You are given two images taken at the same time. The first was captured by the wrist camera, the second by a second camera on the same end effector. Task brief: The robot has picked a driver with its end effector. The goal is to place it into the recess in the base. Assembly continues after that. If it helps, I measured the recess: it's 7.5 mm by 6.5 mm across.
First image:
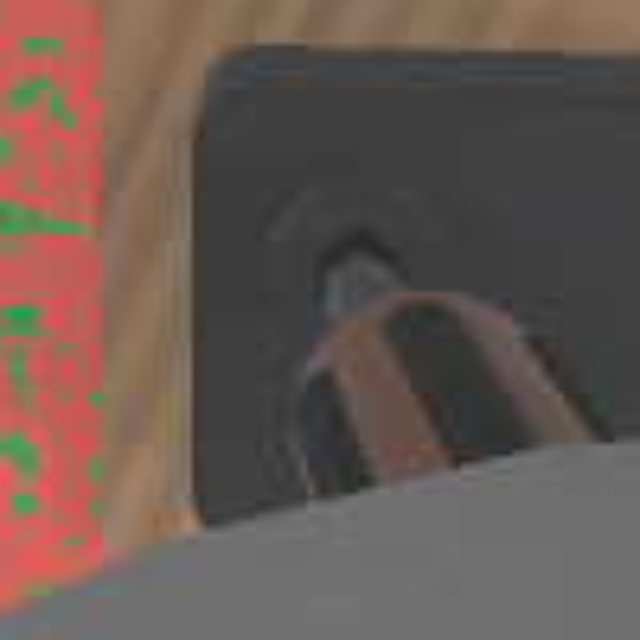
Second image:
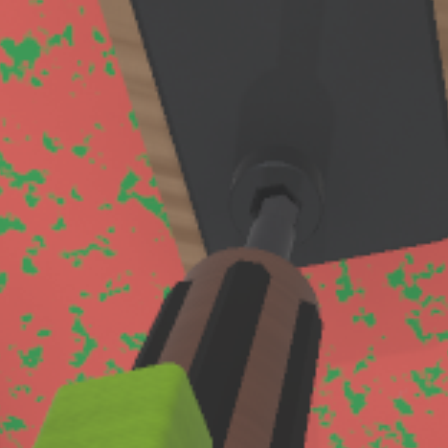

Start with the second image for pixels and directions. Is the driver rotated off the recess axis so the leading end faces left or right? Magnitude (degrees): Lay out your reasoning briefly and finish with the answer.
Leading end at (279, 212)
50 mm back along its center line: (239, 345)
If it were straight, that would be at (260, 375)
The difference has a component of 24.3 px left
At about 8.06 px/mm, that's 24.3 / 8.06 = 3.0 mm
Its rear end leans asin(3.0 / 50) = 3° that way, so its leading end points right
So: right, 3°
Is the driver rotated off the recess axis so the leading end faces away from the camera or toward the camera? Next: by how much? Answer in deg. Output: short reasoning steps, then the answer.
Leading end at (279, 212)
50 mm back along its center line: (239, 345)
If it were straight, that would be at (260, 375)
The difference has a component of 25.6 px toward the camera
At about 6.9 px/mm, that's 25.6 / 6.9 = 3.7 mm
Its rear end leans asin(3.7 / 50) = 4° that way, so its leading end points away from the camera
So: away, 4°
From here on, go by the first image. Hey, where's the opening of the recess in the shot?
(358, 274)
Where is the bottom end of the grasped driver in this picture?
(359, 287)
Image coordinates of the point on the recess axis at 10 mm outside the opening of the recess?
(361, 303)
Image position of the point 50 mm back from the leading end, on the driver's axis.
(440, 451)
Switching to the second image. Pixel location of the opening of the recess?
(275, 208)
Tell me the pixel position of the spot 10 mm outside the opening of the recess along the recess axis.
(272, 234)
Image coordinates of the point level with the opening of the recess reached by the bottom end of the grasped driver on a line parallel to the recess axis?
(279, 207)
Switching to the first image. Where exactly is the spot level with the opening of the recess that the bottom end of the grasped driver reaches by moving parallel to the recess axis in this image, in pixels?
(358, 281)
